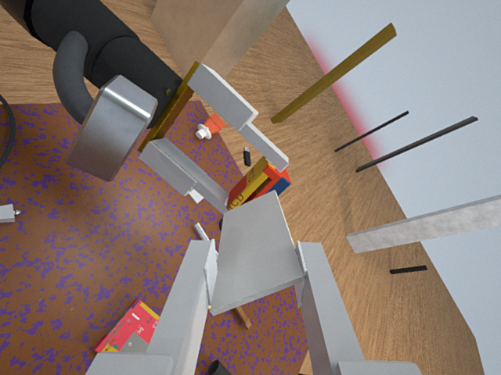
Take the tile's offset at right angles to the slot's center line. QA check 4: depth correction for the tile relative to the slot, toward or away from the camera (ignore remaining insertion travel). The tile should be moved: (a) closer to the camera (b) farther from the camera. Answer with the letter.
b
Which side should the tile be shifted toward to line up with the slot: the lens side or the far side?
the far side
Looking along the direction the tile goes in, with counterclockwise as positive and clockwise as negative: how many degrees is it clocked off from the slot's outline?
-23°
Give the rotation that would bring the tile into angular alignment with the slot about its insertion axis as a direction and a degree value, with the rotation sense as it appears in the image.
anticlockwise 23 deg
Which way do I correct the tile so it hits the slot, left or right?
right
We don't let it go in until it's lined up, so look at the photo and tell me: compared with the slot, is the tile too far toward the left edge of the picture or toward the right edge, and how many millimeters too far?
Toward the left edge, 2.5 mm
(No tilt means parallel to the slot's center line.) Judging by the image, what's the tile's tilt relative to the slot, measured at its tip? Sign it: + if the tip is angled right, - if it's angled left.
-3°
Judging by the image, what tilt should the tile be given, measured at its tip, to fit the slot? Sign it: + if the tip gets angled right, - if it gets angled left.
3°
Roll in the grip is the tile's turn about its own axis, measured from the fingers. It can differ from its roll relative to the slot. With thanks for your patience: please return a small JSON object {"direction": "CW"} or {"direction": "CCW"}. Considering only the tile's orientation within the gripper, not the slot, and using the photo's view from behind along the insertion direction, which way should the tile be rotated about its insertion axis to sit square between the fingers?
{"direction": "CW"}
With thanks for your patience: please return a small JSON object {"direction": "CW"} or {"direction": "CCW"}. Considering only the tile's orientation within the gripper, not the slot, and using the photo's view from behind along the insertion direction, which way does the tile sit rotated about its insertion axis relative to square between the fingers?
{"direction": "CCW"}
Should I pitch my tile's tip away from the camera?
No.
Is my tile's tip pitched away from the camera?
Yes.
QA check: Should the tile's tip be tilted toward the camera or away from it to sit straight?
The tip should be tilted 3° toward the camera.
